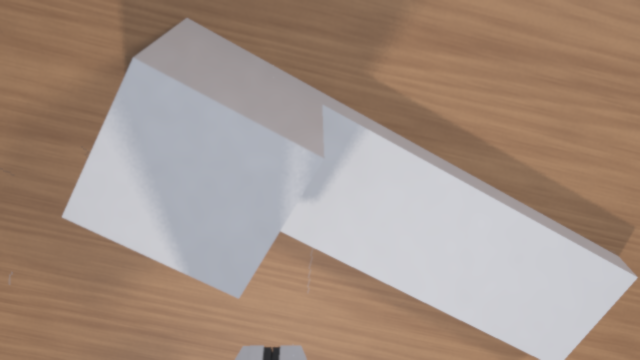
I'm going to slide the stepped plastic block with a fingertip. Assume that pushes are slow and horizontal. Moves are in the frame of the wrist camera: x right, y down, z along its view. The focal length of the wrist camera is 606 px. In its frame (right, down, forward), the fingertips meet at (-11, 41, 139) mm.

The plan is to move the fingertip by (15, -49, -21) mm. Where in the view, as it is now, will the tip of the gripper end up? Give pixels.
(340, 141)

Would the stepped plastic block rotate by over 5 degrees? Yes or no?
No
